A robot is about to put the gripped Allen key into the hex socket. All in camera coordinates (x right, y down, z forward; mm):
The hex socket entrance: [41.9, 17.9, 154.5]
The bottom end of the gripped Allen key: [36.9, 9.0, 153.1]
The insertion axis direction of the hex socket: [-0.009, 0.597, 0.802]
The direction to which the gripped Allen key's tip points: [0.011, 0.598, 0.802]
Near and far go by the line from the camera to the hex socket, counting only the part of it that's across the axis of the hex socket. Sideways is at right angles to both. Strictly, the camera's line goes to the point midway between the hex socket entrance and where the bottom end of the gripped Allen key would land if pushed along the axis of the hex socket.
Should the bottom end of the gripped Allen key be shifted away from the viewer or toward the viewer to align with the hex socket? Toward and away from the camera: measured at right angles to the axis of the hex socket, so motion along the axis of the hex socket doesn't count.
Toward
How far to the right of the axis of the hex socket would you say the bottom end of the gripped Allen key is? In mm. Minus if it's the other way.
-7
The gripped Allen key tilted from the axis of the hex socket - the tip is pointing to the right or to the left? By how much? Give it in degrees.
1° right
